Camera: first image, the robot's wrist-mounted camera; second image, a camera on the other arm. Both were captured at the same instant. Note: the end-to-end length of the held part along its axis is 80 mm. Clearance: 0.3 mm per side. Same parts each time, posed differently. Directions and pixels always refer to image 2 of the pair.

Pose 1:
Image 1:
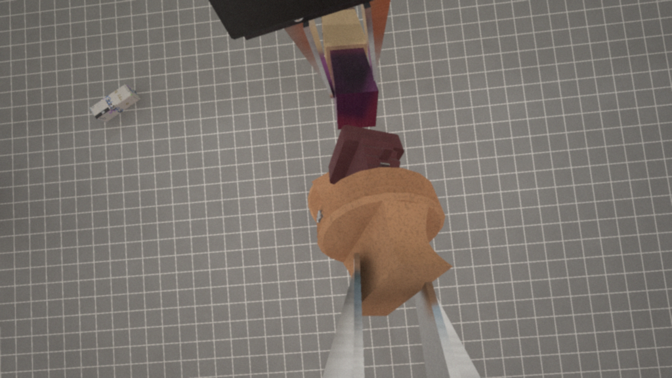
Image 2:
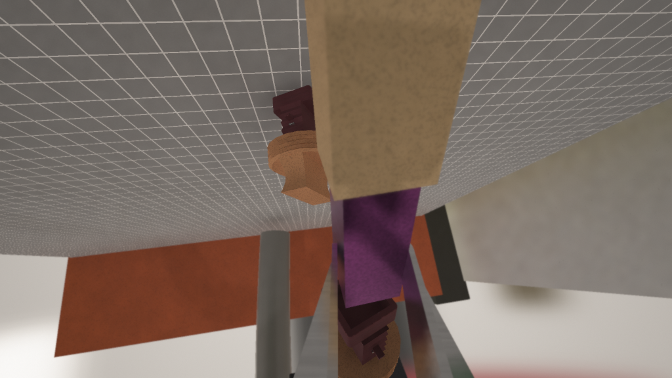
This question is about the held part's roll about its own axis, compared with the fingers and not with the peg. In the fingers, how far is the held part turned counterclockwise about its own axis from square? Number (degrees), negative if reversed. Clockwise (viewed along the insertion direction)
-18.2

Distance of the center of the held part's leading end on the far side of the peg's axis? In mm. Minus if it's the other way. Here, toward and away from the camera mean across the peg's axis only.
7.3

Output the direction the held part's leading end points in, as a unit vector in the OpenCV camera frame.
[-0.04, -0.80, -0.60]

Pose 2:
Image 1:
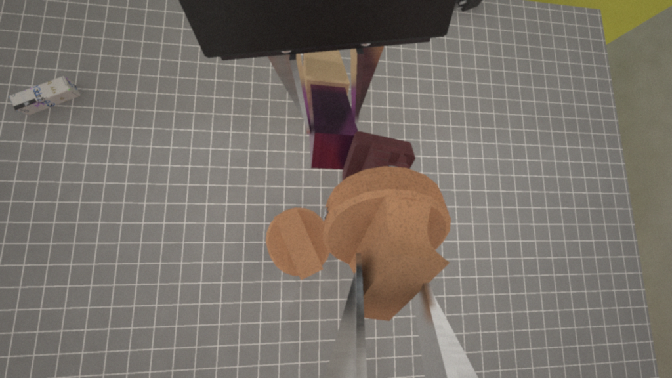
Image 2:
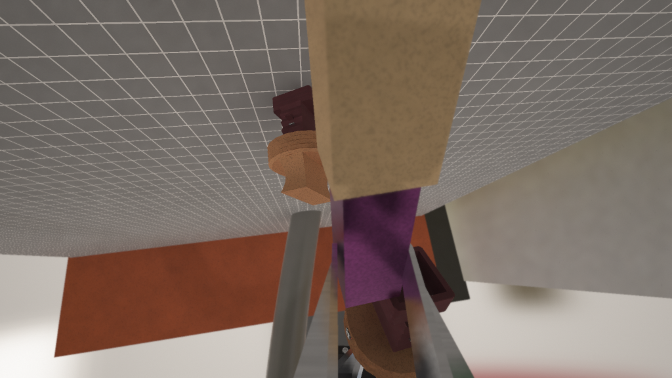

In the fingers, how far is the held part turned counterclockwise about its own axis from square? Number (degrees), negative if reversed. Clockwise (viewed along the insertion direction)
-15.7

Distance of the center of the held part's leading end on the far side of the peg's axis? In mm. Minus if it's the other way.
10.8

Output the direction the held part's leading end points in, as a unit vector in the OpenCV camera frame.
[0.10, -0.81, -0.58]

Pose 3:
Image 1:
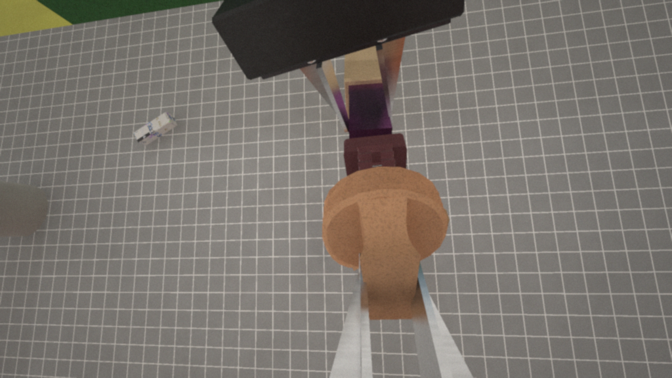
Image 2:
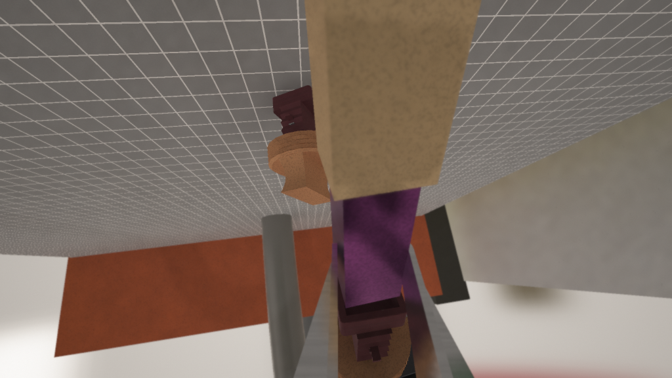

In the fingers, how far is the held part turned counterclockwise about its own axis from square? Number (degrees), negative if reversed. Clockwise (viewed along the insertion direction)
5.7

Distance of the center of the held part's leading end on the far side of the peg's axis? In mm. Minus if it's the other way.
2.0

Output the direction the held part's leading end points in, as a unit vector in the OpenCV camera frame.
[-0.04, -0.80, -0.60]

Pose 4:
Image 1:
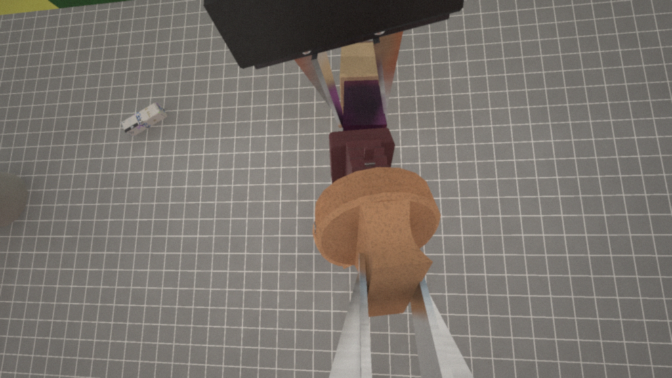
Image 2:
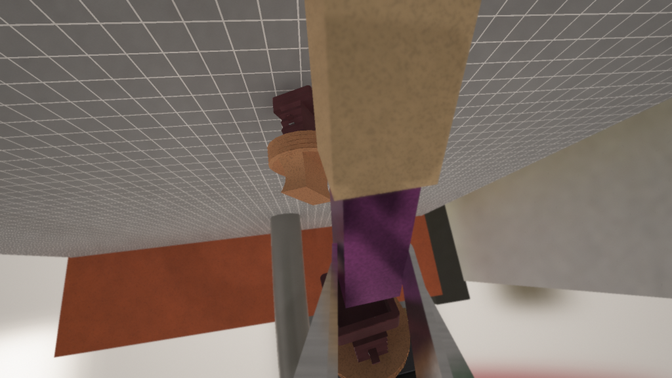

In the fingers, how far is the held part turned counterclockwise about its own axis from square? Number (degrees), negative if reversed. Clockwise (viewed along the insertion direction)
-1.8

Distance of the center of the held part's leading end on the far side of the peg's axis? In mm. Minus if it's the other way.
-2.0

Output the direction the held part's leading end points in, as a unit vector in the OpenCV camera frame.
[-0.14, -0.72, -0.67]

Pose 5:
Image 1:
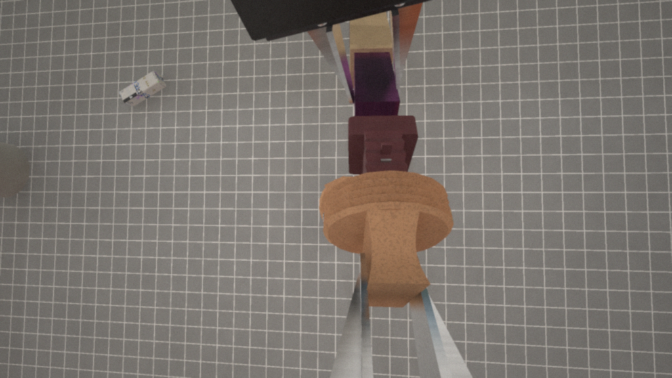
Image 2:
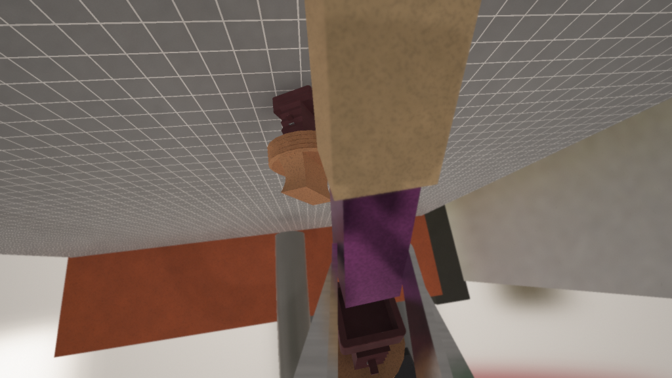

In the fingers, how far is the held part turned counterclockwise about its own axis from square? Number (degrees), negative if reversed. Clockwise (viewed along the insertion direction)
0.1

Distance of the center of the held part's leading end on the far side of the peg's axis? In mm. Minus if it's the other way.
-3.0

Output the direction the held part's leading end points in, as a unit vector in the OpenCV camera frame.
[0.00, -0.71, -0.70]

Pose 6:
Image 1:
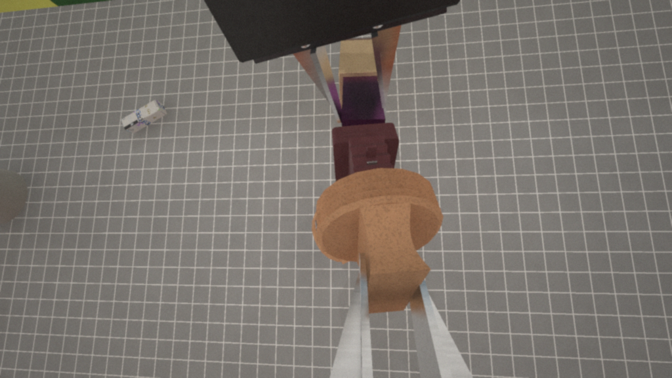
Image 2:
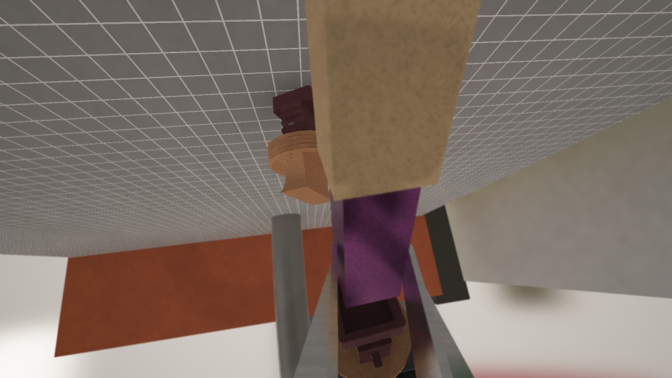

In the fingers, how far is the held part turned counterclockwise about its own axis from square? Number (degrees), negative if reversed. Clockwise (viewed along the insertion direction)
-0.4

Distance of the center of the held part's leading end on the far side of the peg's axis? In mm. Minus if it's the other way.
-3.1

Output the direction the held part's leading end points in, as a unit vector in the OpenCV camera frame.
[-0.10, -0.69, -0.71]
